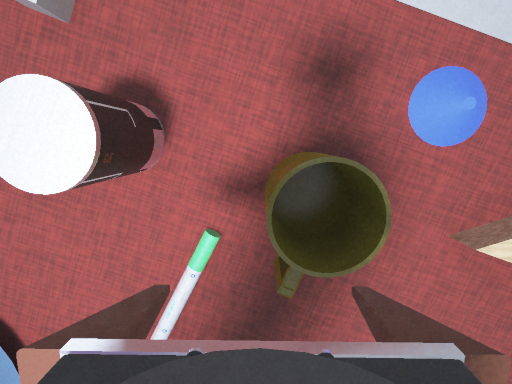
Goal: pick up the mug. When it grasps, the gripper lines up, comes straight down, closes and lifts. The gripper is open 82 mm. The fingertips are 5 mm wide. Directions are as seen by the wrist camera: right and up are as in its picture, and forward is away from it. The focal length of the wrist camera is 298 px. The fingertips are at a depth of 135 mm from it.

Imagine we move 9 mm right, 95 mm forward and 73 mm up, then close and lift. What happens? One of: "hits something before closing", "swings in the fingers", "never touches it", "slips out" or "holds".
hits something before closing
